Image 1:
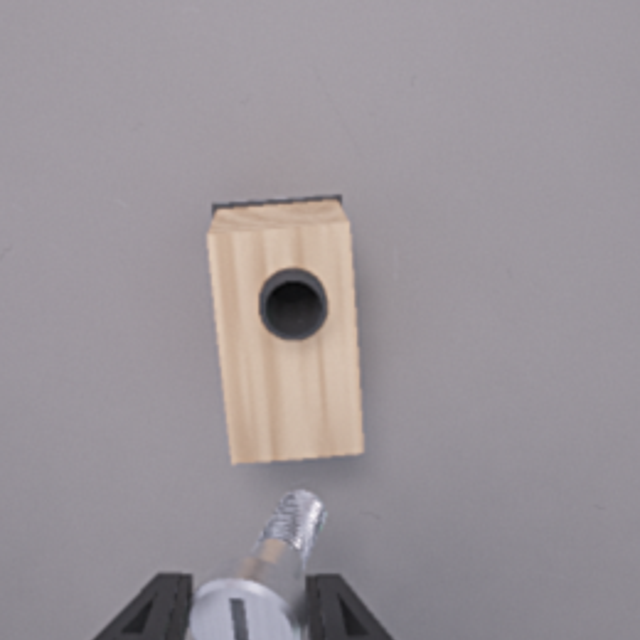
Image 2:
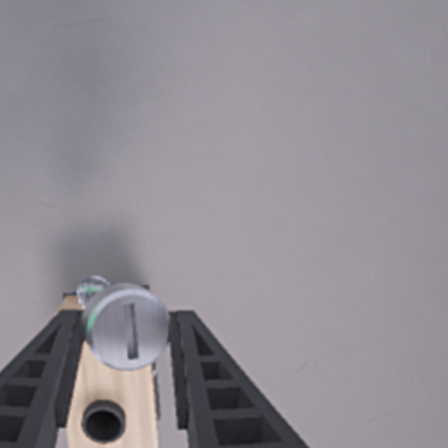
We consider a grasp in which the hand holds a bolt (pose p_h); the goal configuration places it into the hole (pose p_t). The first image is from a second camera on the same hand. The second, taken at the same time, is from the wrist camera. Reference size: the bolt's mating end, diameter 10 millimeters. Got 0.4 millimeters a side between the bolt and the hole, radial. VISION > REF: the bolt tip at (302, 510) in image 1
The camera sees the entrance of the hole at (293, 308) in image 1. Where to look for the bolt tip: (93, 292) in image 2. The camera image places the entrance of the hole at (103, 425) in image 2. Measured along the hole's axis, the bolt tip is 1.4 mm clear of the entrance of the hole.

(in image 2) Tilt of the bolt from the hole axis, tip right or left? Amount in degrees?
left, 15°
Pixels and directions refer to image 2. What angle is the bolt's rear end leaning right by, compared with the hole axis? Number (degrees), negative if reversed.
15
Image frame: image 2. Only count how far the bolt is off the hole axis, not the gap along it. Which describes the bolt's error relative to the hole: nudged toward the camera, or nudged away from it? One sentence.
It's nudged toward the camera.
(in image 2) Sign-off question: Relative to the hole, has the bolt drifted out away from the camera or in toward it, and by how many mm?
In toward the camera, 41 mm
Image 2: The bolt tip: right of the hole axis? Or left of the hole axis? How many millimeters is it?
left, 11 mm
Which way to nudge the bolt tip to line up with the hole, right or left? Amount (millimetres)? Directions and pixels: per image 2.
right, 11 mm
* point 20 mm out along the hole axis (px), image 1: (296, 341)
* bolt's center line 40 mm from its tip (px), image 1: (243, 625)
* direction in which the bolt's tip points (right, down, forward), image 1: [0.27, -0.16, 0.95]
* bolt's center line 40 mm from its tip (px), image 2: (129, 330)
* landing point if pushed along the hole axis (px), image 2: (94, 291)
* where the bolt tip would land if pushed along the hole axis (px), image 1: (302, 507)
